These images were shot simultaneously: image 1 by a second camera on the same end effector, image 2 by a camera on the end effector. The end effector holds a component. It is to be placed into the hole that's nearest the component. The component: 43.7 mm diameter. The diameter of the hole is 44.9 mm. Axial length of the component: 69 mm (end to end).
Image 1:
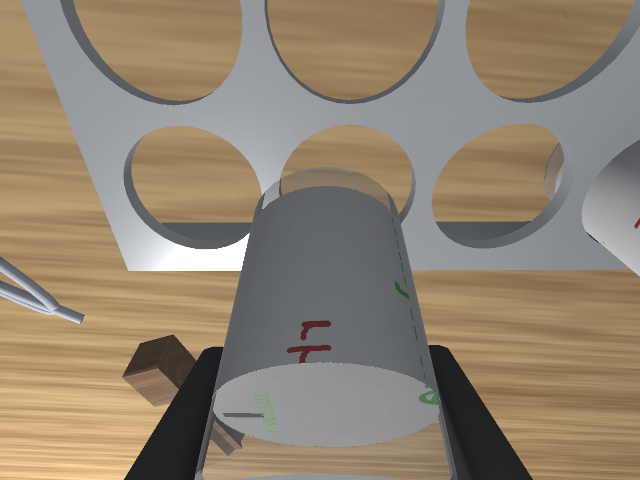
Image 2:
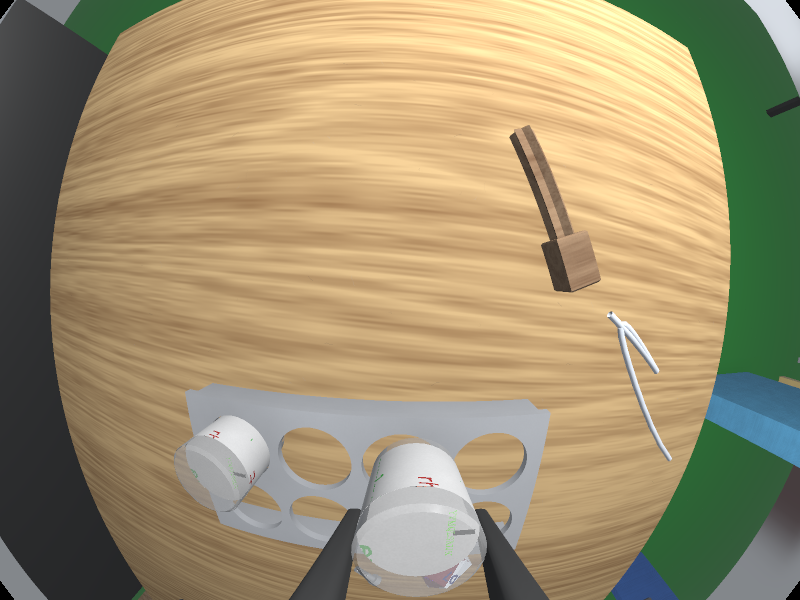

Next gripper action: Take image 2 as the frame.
Tilt the component's back end 11 deg away from the camera, pivoting on its leading end. Shift the component 7.1 mm left and 4.3 mm away from the camera. Then push it straight in.
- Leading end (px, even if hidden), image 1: (325, 224)
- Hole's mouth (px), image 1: (347, 193)
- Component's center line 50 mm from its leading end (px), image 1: (325, 387)
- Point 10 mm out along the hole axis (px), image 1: (349, 208)
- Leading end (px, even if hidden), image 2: (414, 474)
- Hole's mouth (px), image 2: (401, 467)
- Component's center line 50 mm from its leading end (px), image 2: (417, 528)
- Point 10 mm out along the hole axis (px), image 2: (400, 478)
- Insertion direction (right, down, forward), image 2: [0.03, -0.06, 1.00]
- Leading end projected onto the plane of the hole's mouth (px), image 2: (414, 462)
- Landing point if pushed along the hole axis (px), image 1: (325, 205)

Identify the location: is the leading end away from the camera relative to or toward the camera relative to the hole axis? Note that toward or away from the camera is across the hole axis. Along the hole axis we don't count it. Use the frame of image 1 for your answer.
Away
